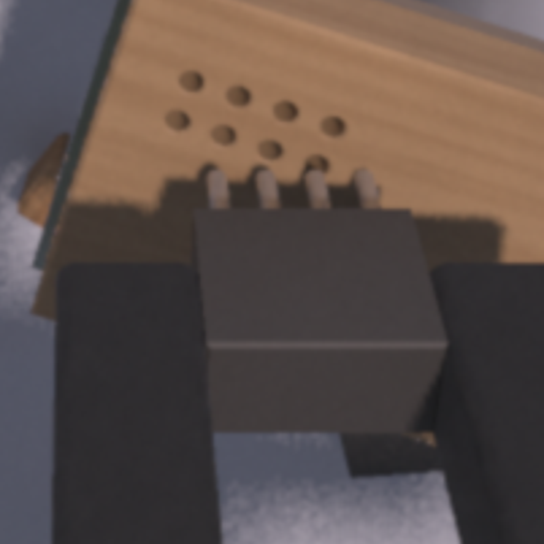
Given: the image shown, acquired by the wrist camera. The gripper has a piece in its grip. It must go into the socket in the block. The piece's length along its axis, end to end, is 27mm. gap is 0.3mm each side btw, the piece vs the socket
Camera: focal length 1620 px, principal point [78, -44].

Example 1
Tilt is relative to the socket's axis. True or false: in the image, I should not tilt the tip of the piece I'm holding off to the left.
True
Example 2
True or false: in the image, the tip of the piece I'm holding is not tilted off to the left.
False
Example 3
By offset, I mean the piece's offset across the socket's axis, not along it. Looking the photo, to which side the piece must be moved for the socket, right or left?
Left
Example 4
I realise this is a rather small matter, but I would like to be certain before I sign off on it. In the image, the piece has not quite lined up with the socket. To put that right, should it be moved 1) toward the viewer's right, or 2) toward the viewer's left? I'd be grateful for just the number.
2
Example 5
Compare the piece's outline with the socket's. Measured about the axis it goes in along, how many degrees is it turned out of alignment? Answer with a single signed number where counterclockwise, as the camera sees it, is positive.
+14.7 degrees
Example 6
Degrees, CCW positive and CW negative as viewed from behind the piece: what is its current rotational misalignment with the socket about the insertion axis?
14.7°
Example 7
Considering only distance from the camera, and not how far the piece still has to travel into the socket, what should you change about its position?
Move it closer to the camera
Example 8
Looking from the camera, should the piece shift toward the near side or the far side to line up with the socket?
Near side
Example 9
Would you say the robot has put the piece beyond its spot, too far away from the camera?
Yes
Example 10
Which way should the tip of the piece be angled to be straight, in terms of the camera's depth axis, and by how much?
Away from the camera, 2.8°
